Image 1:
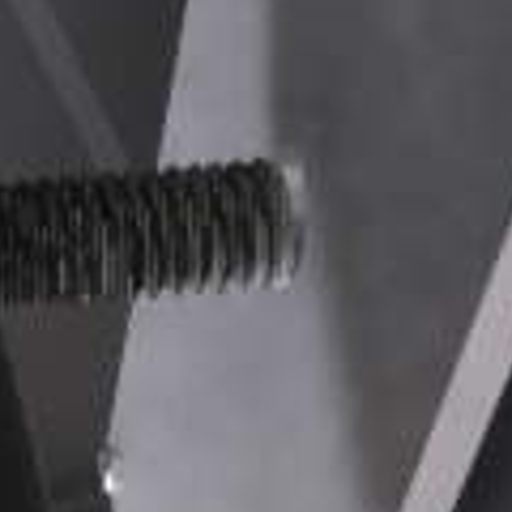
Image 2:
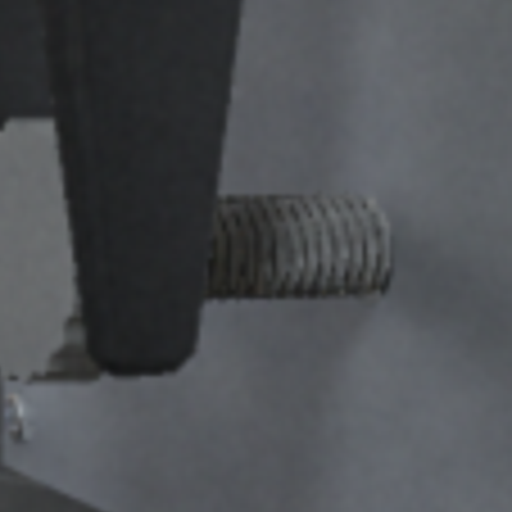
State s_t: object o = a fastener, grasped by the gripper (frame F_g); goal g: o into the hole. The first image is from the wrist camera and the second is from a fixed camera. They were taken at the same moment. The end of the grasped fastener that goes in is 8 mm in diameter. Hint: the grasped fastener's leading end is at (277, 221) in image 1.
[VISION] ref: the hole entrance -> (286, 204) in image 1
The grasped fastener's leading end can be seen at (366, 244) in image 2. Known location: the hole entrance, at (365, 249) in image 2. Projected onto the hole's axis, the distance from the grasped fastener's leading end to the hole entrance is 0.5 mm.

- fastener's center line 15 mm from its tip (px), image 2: (192, 248)
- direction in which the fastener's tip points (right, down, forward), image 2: [0.91, 0.00, 0.42]
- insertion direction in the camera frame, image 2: [0.93, -0.07, 0.37]
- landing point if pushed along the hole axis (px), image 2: (371, 244)
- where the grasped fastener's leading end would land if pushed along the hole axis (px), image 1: (285, 221)
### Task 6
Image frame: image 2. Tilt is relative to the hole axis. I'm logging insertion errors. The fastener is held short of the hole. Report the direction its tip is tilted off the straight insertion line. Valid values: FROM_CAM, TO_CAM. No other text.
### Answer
FROM_CAM
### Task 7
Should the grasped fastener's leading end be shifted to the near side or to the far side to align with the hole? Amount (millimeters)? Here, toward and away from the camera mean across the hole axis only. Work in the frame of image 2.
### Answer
1.0 mm to the far side
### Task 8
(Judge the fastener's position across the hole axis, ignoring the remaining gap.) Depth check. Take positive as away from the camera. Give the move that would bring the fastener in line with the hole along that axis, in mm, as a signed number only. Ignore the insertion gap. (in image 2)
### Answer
+1.0
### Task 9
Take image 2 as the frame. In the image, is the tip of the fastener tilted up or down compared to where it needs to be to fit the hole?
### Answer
down
